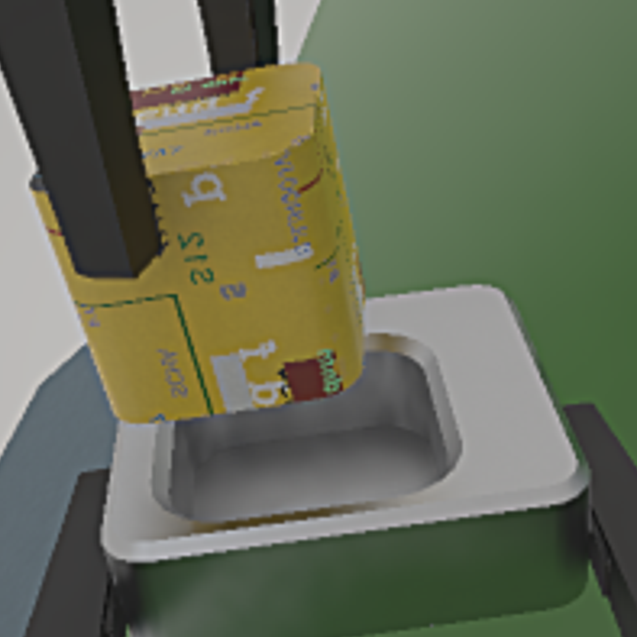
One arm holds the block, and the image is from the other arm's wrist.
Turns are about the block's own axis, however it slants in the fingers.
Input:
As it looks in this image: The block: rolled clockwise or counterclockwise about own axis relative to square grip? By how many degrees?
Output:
counterclockwise, 14 degrees
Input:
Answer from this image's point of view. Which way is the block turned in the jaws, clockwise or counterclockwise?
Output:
counterclockwise
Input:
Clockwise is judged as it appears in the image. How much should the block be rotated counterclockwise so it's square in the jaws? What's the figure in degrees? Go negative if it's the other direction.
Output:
-14
